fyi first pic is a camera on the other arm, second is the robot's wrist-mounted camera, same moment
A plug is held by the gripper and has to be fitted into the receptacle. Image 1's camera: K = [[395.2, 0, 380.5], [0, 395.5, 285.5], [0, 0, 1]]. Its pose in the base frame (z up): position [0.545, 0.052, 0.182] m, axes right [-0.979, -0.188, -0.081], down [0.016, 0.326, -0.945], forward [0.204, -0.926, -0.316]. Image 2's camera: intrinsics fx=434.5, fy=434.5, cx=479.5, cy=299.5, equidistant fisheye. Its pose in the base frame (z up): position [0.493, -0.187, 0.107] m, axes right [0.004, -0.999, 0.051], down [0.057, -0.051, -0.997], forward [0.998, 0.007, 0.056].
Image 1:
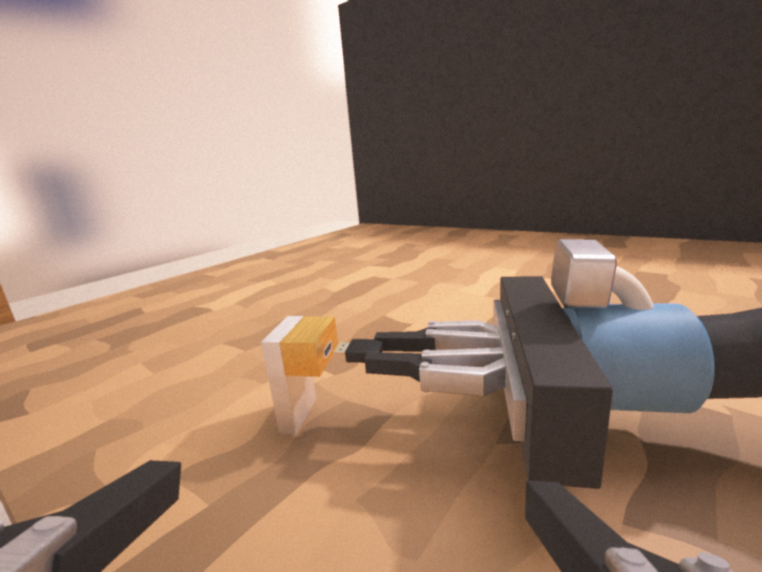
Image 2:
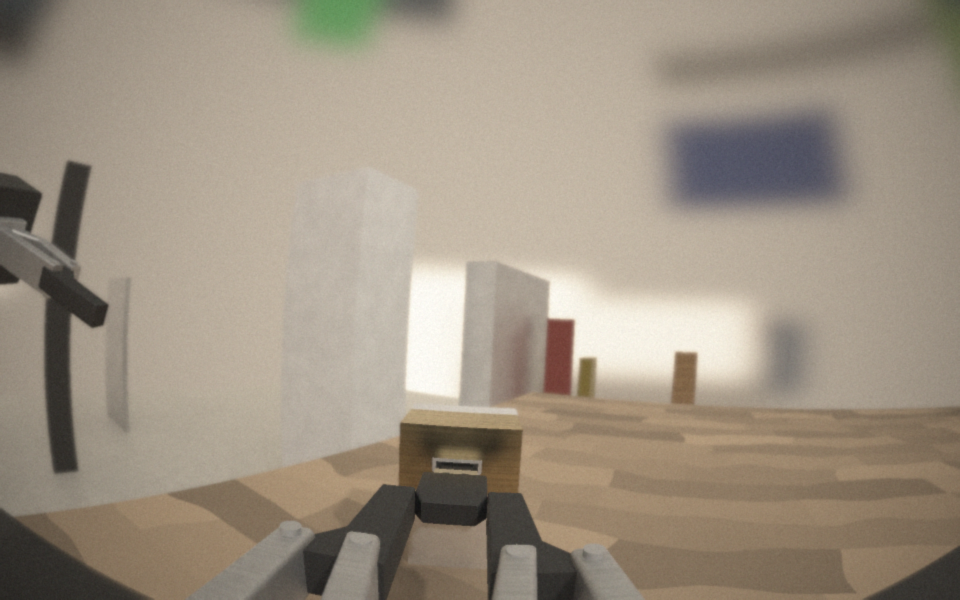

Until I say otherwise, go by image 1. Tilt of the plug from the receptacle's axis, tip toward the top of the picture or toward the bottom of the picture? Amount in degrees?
0°

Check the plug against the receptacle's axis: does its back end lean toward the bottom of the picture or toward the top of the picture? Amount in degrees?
0°

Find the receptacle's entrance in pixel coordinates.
(327, 349)

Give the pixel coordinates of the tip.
(336, 350)

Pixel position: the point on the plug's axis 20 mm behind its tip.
(364, 350)

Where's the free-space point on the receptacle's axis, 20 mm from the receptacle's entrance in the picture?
(355, 350)

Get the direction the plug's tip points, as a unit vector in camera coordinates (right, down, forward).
[-0.98, 0.02, 0.20]

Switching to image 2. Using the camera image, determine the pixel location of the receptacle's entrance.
(456, 469)

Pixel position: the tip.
(456, 475)

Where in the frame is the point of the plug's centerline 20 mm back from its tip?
(452, 498)

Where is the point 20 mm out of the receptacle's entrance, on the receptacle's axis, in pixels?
(453, 490)

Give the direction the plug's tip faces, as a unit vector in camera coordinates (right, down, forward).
[0.00, 0.06, 1.00]

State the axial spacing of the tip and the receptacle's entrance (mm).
6

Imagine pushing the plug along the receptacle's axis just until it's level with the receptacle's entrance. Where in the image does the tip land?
(457, 469)

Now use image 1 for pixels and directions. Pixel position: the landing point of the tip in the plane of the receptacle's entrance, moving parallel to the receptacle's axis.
(328, 349)

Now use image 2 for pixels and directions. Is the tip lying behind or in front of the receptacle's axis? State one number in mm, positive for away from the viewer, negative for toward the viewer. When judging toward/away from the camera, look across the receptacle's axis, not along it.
0
